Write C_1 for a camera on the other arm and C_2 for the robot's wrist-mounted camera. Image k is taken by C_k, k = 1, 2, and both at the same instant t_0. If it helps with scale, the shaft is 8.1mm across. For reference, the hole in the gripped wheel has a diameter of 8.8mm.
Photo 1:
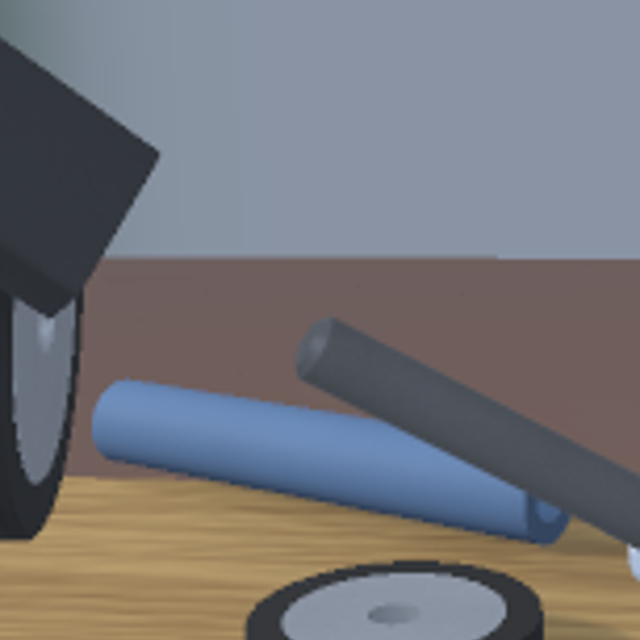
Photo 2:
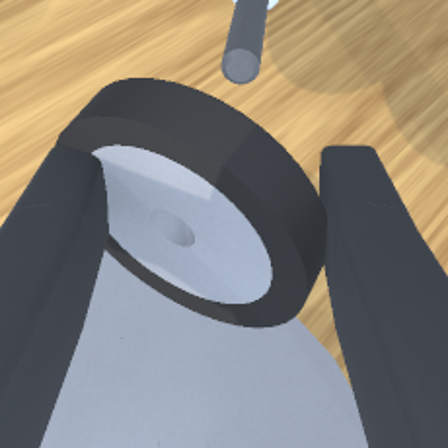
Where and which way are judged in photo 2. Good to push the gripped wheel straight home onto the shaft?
Not yet. Swing the gripped wheel's back end 20 degrees right and 23 degrees to the near side, pivoting on its leading end. Shift the gripped wheel 2 mm right and 10 mm to the near side. Then guide it straight on.
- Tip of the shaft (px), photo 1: x=306, y=342
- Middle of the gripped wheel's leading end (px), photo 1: x=47, y=315
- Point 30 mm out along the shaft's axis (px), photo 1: x=69, y=222
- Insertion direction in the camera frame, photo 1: [0.84, 0.48, 0.27]
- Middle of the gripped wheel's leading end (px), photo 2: x=203, y=183
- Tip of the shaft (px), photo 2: x=239, y=69
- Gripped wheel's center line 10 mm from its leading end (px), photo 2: x=173, y=227
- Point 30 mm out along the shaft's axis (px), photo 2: x=225, y=146
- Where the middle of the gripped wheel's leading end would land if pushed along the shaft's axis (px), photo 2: x=219, y=108
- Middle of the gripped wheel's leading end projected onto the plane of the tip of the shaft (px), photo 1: x=265, y=422
